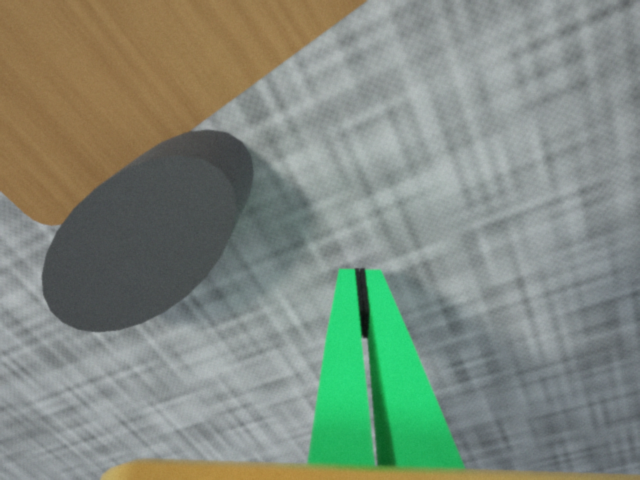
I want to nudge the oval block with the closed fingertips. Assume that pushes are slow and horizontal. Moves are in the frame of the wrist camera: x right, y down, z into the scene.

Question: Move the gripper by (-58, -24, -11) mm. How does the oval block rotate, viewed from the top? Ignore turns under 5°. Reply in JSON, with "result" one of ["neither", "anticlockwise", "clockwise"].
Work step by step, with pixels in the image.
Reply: The push goes from (359, 280) to (181, 209).
In the image, it goes mostly left.
The center of mass is at (151, 233).
The push's line passes above the center of mass.
Pushing left, above the center of mass, turns it counterclockwise.
Answer: {"result": "anticlockwise"}
